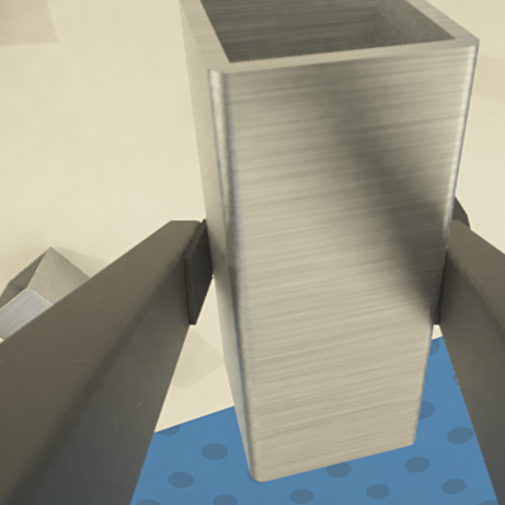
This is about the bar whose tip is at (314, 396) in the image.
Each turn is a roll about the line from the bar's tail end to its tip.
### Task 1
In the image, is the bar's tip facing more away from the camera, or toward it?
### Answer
Away
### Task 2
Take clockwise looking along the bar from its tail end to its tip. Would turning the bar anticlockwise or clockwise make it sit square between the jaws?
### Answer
Clockwise
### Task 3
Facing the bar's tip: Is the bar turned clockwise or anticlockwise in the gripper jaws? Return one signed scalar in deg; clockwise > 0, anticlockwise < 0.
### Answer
15.8
